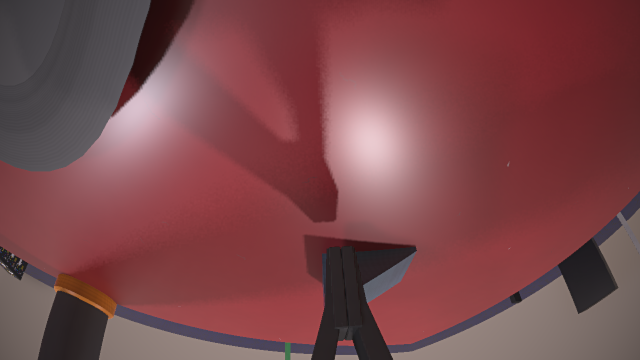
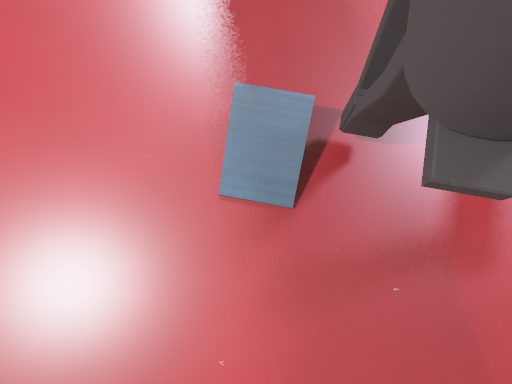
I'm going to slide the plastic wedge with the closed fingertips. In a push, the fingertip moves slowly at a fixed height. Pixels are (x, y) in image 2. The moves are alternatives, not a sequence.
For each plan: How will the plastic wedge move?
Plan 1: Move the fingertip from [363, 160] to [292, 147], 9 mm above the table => It slides along with almost no turn.
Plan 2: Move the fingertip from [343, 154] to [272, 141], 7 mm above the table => It slides along with almost no turn.
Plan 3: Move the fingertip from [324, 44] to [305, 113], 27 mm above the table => It slides, and turns clockwise by about 10° (seen from above).
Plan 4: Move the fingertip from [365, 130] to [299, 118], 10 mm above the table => It slides, and turns counterclockwise by about 15° (seen from above).
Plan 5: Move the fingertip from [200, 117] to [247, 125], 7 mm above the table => It slides, and turns clockwise by about 5° (seen from above).
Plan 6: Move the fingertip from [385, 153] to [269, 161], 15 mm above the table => It slides, and turns clockwise by about 35° (seen from above).
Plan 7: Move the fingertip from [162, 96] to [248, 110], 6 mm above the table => It slides, and turns clockwise by about 20° (seen from above).
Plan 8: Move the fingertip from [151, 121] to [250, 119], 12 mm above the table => It slides, and turns clockwise by about 15° (seen from above).
